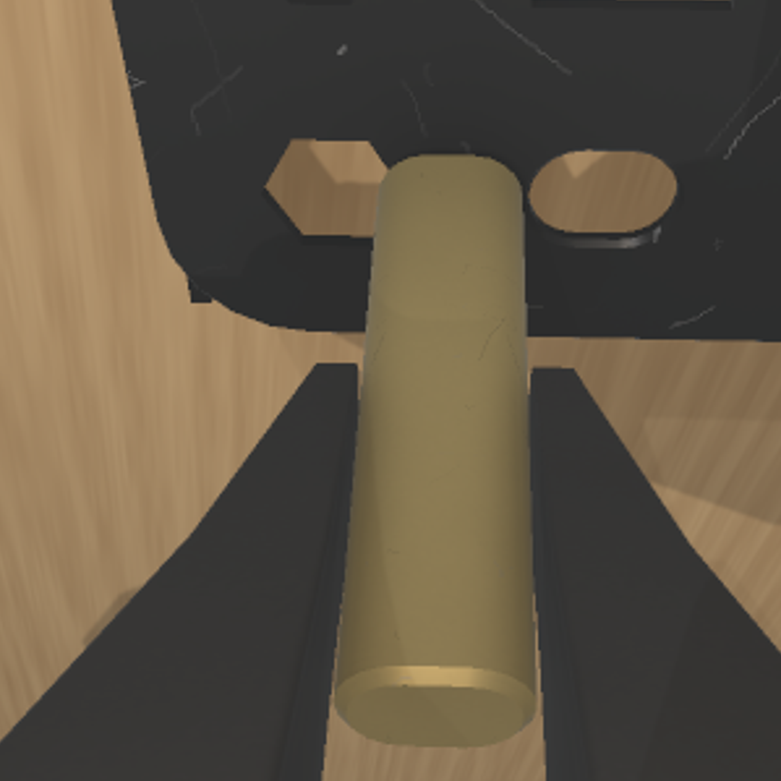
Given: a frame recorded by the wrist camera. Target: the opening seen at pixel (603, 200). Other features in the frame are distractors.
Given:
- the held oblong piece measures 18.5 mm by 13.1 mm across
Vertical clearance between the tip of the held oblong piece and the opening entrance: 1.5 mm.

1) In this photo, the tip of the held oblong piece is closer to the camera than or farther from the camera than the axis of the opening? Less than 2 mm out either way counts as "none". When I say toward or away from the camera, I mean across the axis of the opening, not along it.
closer
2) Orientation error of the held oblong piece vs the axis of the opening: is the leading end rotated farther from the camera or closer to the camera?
farther
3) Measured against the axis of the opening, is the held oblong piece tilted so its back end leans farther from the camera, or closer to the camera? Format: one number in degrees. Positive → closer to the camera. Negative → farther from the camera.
2
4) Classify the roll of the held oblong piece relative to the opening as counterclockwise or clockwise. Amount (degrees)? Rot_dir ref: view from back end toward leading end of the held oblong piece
0°
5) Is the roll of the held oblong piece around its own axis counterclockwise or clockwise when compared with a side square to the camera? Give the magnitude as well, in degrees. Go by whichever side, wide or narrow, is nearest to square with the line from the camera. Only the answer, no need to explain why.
0°
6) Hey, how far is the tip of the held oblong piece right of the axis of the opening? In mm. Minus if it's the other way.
-19.5
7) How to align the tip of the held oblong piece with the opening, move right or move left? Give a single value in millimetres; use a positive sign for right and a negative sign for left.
19.5
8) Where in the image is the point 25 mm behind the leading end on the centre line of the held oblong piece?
[446, 326]
